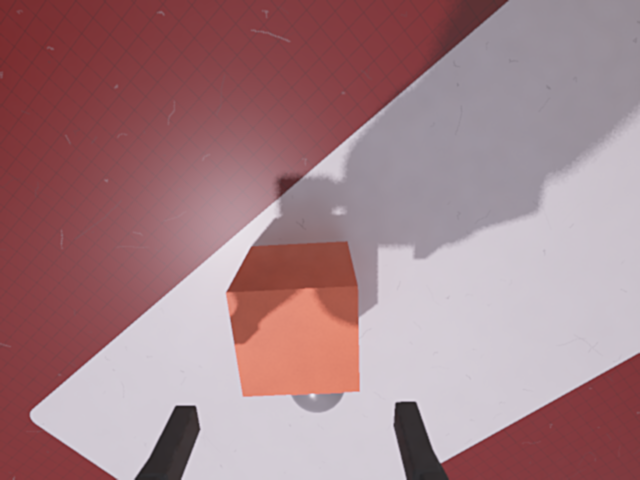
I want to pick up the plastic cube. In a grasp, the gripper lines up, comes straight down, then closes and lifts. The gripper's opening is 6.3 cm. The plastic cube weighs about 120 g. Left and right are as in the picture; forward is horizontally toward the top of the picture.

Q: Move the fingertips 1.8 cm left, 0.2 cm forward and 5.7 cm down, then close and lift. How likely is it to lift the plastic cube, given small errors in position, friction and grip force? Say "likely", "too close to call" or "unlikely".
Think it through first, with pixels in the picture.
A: Open fingertips: (201, 316) and (332, 314)
Their height above the table: 2.8 cm
Way in: a finger hits the plastic cube at (337, 334).
Answer: unlikely

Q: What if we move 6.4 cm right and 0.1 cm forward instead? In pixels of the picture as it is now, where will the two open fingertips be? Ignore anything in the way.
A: (395, 415) and (590, 412)

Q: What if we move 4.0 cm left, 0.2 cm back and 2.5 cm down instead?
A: (119, 367) and (278, 365)
